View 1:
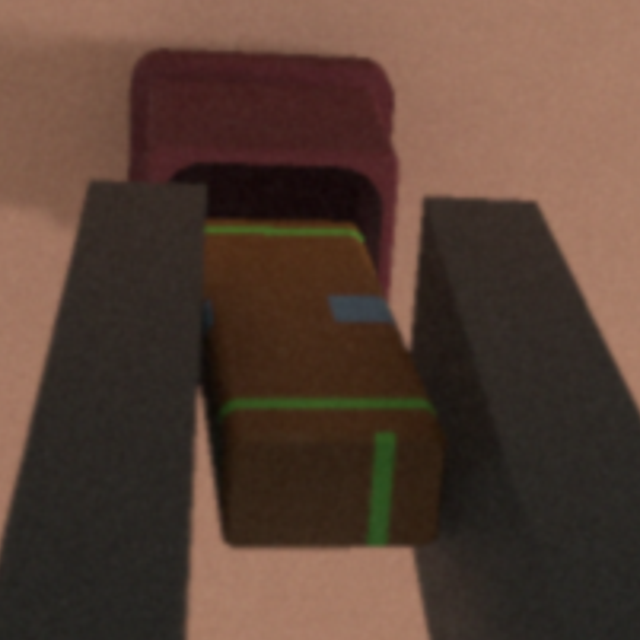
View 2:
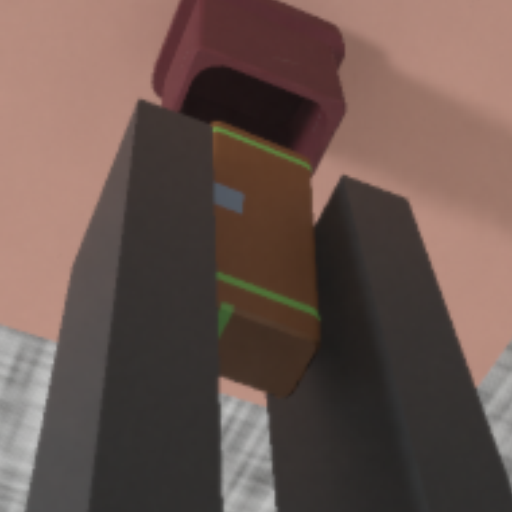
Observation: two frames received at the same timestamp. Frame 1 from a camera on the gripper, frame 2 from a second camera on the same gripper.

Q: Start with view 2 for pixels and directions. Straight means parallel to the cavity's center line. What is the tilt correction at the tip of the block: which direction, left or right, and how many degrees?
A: Left, 2.7°

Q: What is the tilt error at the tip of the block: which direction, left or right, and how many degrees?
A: Right, 2.7°

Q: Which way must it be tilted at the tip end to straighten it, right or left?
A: left

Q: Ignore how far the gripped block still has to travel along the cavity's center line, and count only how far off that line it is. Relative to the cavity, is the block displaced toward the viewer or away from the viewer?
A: Away from the viewer

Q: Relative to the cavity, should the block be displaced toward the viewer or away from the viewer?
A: Toward the viewer
